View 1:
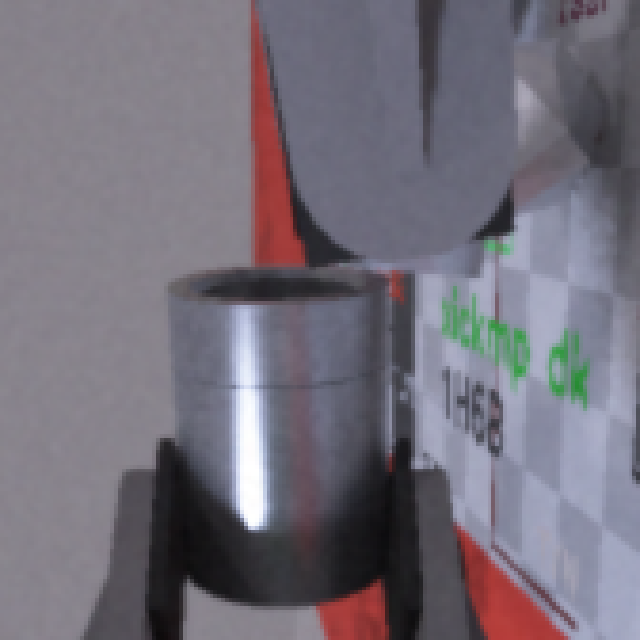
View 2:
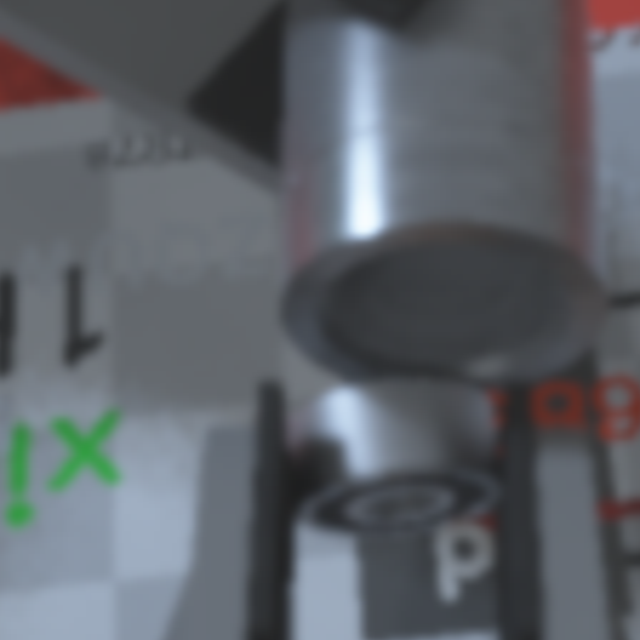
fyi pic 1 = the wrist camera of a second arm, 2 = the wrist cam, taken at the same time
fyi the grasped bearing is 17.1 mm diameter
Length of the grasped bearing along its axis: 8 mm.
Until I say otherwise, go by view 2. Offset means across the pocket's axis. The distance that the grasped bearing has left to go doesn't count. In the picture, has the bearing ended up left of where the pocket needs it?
Yes
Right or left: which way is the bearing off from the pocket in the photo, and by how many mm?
Left, 4 mm
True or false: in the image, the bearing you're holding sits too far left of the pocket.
True
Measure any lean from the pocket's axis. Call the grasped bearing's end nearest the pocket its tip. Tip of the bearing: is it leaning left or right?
Left.
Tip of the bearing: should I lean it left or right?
Right.
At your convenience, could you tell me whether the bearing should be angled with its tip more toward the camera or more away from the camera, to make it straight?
Away
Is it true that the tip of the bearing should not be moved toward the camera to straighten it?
Yes
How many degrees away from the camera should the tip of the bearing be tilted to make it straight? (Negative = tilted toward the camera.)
7.5°
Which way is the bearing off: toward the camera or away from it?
Away from the camera, 13 mm.
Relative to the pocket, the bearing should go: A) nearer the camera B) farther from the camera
A
